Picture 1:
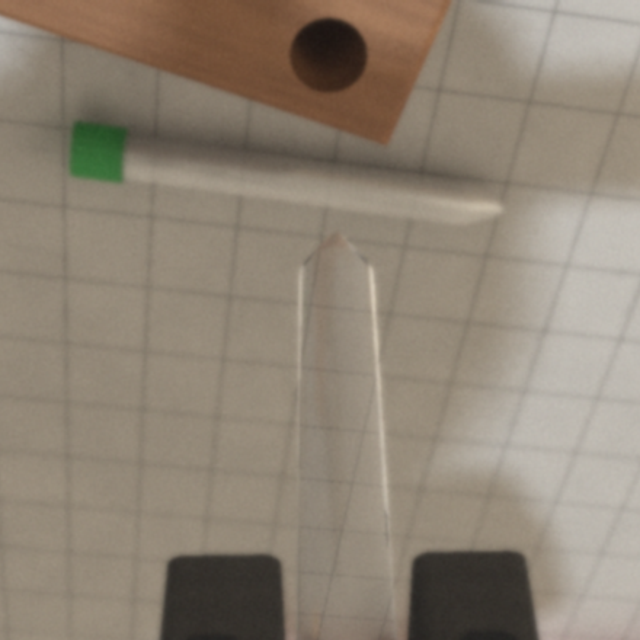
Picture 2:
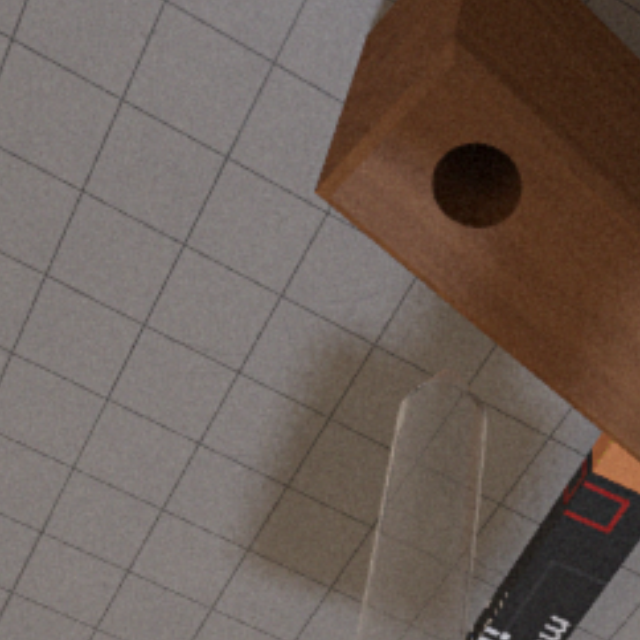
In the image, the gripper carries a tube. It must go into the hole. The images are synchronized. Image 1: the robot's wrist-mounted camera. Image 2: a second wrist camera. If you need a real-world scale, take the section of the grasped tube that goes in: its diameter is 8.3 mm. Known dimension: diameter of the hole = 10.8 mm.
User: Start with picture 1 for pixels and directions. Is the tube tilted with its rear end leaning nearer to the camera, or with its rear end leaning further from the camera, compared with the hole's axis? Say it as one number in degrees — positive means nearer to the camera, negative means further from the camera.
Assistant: 0
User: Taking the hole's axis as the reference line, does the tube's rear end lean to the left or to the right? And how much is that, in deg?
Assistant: 0°
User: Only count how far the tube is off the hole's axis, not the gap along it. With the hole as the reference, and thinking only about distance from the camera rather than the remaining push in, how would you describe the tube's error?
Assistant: Further from the camera than the target
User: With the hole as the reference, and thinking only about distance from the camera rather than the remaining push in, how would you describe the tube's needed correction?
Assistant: Closer to the camera
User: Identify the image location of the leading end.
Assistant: (335,240)
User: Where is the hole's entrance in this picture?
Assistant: (328,56)
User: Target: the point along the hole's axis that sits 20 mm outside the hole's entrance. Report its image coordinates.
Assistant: (330,129)
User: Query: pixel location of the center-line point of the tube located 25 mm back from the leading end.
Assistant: (339,381)
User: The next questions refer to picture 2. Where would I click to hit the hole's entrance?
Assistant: (476,186)
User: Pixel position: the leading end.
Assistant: (449,377)
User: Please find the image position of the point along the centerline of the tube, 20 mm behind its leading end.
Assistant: (431,501)
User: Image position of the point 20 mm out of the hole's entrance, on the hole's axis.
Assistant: (465,266)
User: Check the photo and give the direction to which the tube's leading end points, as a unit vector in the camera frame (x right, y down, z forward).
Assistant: [0.03, -0.64, 0.77]
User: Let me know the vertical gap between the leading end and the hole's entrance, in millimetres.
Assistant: 44 mm
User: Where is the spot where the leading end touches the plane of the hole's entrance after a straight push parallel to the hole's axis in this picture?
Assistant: (477,180)
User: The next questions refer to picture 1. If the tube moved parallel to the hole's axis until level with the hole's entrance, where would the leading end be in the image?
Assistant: (329,60)
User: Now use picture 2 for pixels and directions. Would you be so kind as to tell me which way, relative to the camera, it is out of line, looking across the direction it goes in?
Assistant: Toward the camera
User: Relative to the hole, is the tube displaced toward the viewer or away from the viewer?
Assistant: Toward the viewer
